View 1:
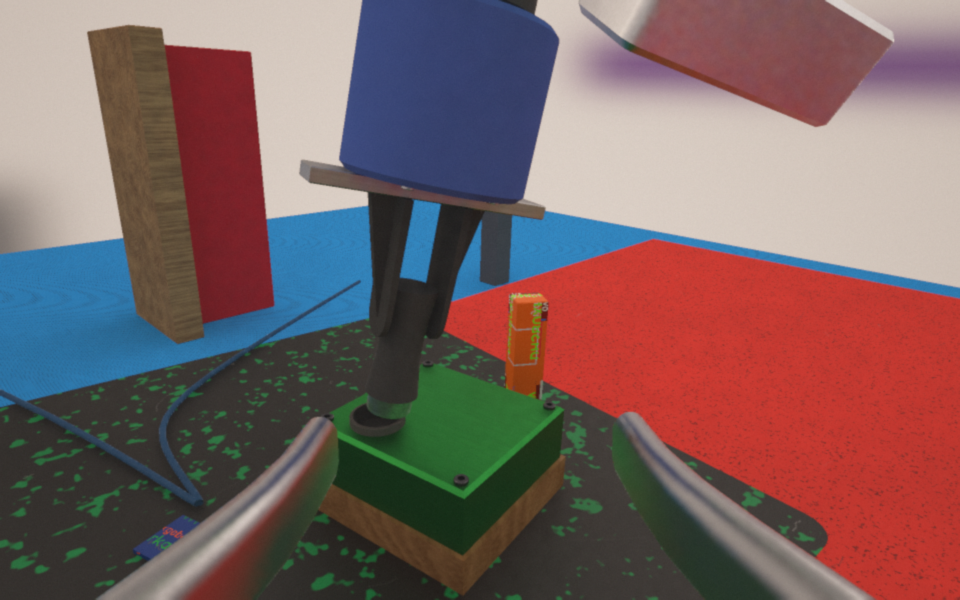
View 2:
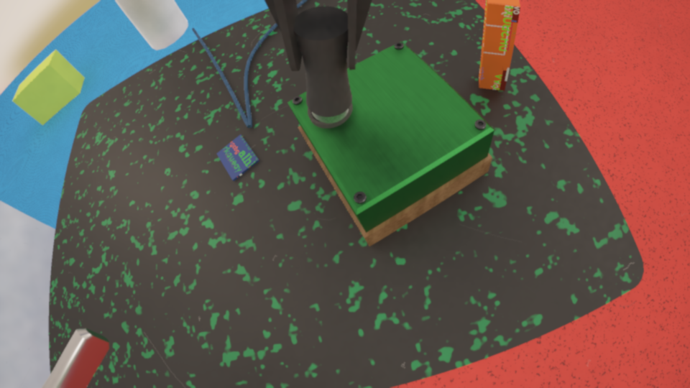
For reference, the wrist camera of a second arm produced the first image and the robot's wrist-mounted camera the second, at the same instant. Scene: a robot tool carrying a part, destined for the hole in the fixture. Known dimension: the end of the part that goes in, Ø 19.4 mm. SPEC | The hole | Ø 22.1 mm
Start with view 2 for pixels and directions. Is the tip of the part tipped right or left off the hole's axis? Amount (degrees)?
left, 10°

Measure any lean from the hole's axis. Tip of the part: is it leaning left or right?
Left.

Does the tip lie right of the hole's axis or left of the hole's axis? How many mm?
0.0 mm

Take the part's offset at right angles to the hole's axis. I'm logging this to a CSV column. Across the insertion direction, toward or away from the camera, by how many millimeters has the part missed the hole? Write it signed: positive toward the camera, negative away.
8.1

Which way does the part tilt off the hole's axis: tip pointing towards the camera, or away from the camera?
away

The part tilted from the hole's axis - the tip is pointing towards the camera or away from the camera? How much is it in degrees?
away, 4°
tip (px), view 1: (388, 408)
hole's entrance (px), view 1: (377, 414)
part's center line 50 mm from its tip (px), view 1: (408, 300)
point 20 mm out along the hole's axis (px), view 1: (376, 374)
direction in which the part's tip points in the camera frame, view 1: [-0.21, 0.94, 0.25]
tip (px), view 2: (330, 109)
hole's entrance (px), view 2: (328, 106)
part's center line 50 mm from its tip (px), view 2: (322, 34)
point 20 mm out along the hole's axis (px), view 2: (318, 81)
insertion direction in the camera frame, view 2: [0.22, 0.42, 0.88]
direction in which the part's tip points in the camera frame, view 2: [0.03, 0.41, 0.91]
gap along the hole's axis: 6.3 mm
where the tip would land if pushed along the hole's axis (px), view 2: (333, 116)
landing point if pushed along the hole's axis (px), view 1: (388, 421)

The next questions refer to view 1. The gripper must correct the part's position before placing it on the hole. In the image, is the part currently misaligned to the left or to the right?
To the right
